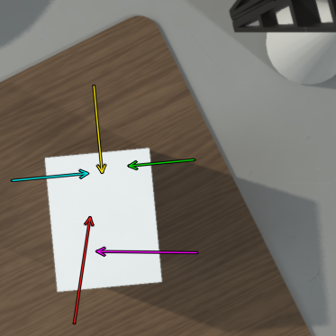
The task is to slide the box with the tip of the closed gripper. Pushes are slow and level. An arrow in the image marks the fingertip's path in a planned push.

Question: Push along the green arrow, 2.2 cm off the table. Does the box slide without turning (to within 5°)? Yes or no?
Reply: No

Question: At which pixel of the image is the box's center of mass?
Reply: [105, 215]

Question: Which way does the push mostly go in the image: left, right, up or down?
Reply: left

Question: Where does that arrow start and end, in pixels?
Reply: From [194, 159] to [129, 165]
